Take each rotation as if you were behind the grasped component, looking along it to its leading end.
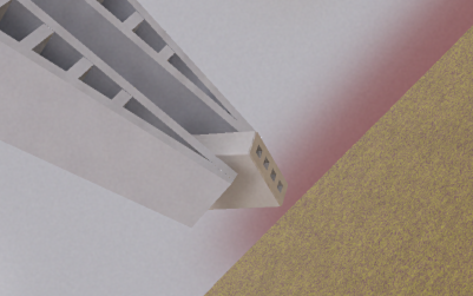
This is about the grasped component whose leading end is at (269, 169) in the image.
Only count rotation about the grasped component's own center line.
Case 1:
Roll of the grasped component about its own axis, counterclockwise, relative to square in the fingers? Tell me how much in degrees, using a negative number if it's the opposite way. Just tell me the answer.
-18
